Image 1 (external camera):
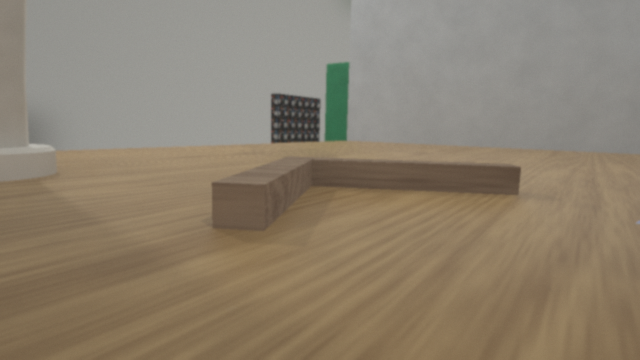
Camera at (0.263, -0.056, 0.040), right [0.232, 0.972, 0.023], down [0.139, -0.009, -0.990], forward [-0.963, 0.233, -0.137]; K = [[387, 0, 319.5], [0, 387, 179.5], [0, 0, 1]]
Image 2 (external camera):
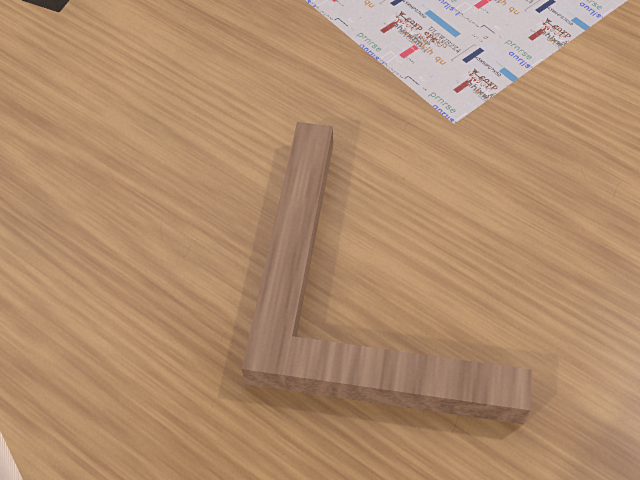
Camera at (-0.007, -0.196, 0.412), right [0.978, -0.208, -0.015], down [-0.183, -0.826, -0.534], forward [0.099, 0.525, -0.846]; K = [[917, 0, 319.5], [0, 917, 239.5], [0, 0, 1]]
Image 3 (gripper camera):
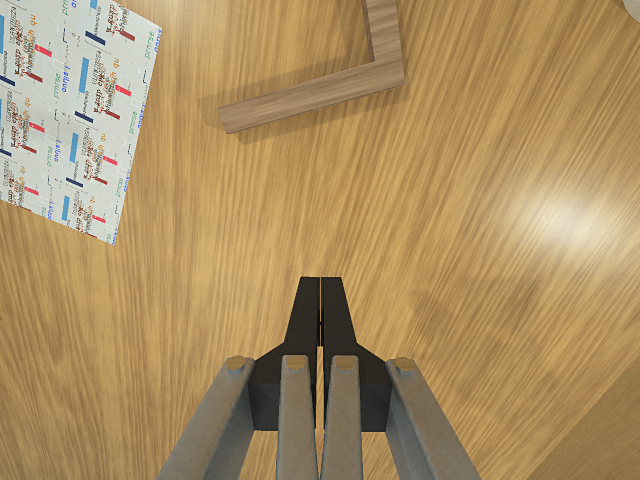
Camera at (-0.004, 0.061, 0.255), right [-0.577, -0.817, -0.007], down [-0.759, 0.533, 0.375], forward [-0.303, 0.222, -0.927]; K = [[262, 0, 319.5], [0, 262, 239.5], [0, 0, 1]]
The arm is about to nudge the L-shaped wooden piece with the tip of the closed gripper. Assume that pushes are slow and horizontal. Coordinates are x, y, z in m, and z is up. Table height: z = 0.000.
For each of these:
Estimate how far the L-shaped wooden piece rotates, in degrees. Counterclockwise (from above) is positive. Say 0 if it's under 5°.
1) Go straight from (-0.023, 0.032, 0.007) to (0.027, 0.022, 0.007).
0
